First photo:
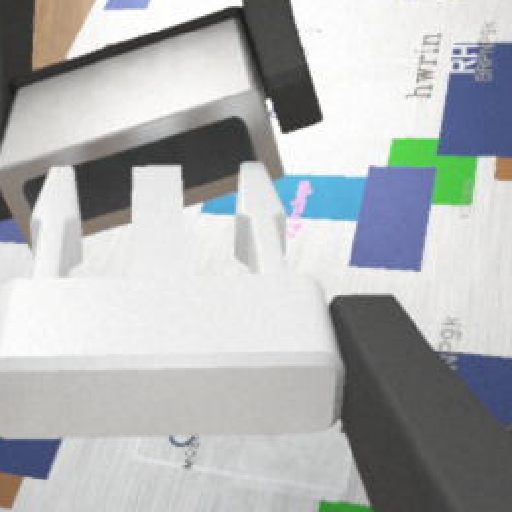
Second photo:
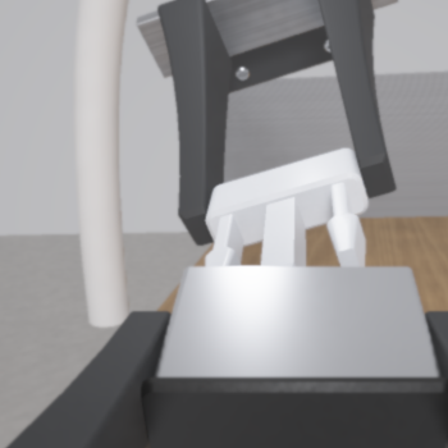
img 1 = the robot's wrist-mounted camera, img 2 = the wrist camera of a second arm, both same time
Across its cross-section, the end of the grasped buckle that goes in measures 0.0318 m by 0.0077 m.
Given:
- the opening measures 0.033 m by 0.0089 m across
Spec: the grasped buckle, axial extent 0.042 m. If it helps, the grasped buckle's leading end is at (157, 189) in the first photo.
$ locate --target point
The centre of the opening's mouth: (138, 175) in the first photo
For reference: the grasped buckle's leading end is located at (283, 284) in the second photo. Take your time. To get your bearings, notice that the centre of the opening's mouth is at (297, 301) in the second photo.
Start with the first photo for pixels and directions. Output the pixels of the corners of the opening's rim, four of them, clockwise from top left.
(18, 182), (242, 113), (260, 167), (42, 233)

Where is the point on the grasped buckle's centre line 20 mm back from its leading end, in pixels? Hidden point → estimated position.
(159, 274)

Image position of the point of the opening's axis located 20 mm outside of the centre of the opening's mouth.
(138, 254)

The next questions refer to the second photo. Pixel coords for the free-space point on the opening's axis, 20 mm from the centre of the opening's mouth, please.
(297, 242)

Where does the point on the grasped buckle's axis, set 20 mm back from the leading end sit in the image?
(285, 230)

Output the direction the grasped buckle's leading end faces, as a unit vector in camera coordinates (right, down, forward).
[0.00, 0.50, -0.87]

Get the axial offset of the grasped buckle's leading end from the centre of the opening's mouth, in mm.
5.3 mm

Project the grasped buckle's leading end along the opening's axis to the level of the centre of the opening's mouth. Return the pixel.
(283, 302)

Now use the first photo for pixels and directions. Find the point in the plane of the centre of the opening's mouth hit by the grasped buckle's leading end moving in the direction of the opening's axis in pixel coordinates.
(157, 171)

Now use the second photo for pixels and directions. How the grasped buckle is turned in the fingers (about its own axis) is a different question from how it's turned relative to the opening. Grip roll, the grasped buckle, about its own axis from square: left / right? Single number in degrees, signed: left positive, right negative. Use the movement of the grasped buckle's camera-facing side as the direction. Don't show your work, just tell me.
0

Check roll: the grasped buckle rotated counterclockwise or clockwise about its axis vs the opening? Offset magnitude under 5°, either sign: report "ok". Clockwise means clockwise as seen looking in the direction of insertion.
Clockwise

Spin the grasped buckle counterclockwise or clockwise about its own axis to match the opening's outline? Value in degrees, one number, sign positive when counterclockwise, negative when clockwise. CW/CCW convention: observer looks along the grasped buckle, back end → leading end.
+18

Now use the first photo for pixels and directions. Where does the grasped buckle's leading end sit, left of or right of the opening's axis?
Right

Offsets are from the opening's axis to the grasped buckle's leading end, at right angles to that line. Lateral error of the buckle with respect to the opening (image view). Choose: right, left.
Right
